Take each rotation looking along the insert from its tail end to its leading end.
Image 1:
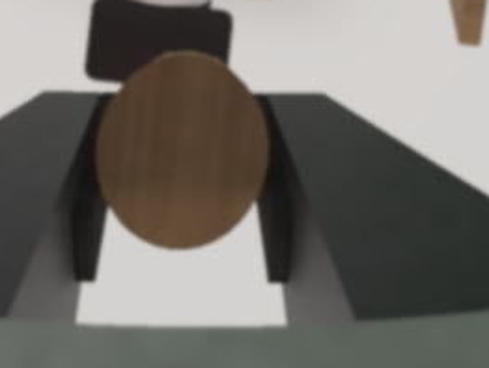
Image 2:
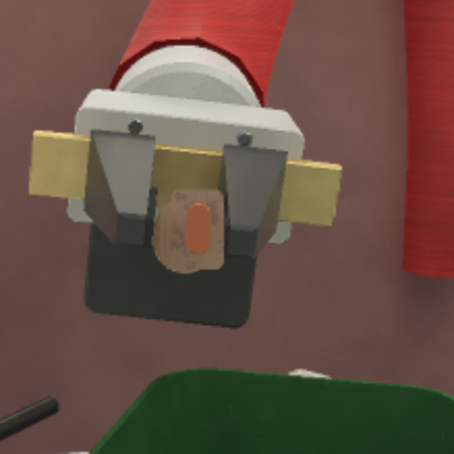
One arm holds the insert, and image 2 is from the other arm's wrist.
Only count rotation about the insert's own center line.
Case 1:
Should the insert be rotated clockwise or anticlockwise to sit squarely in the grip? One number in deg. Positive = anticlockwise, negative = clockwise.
5.9
